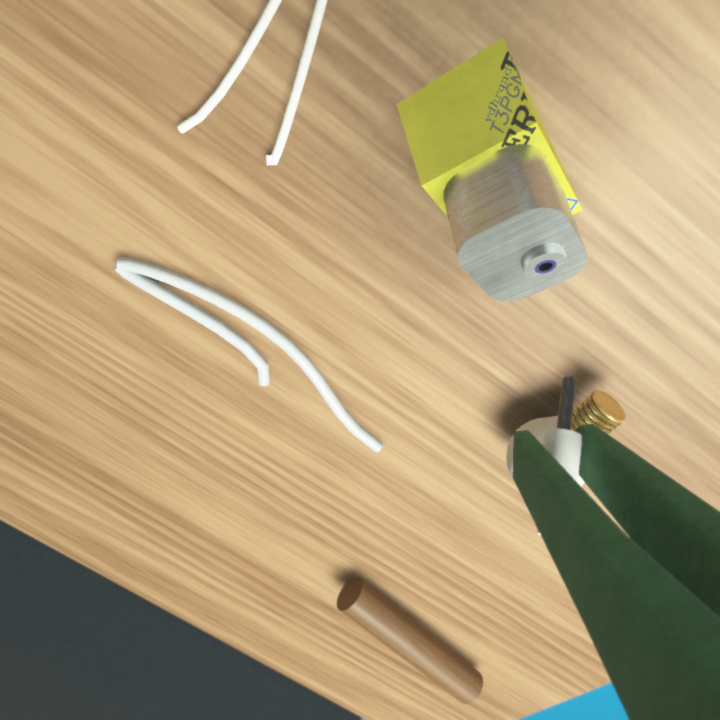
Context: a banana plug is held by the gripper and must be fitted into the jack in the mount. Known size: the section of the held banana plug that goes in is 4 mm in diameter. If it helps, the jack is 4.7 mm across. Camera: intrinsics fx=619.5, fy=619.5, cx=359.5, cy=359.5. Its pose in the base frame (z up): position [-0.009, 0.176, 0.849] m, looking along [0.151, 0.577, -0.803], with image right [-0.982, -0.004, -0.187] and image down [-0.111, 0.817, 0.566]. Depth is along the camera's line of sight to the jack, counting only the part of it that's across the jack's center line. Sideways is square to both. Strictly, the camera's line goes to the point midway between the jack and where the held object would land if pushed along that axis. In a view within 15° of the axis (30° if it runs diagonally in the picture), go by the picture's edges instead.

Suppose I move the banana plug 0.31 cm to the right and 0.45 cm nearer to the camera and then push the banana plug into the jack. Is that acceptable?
Not yet. Tilt the banana plug's rear end 21° to the right, pivoting on its tip. Then make that move, and guide it straight in.
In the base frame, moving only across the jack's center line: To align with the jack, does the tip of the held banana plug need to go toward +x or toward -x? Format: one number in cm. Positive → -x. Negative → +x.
0.14
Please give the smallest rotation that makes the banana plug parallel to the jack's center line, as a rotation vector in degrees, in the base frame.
[8, -17, 11]
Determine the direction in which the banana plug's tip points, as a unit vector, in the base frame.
[-0.07, -0.56, -0.82]
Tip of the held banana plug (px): (569, 377)
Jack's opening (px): (545, 266)
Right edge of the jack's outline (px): (552, 264)
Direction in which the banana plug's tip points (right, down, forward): [0.22, -0.92, 0.33]
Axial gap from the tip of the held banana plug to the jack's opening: 3.80 cm
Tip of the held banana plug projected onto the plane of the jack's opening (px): (538, 277)
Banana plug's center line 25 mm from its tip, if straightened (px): (593, 455)
